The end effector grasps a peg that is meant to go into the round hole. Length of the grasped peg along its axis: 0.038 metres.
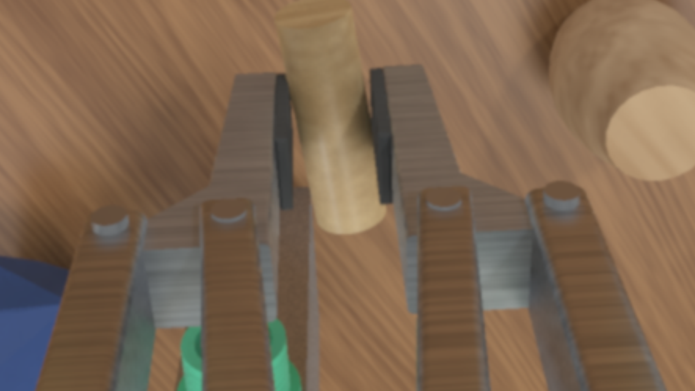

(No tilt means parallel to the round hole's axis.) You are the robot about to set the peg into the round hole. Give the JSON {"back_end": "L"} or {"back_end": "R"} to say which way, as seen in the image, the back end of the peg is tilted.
{"back_end": "L"}

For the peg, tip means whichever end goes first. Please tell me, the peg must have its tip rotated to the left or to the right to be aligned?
To the left.

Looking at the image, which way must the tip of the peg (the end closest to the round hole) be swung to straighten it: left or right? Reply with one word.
left

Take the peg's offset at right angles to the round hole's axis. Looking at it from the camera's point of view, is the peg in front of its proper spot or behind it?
behind

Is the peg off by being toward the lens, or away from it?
Away from the lens, 1 mm.

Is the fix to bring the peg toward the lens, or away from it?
Toward the lens, 1 mm.

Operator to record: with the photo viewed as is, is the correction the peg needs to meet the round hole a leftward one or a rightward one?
Leftward

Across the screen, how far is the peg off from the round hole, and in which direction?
22 mm to the right

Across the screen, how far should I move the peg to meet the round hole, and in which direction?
22 mm to the left
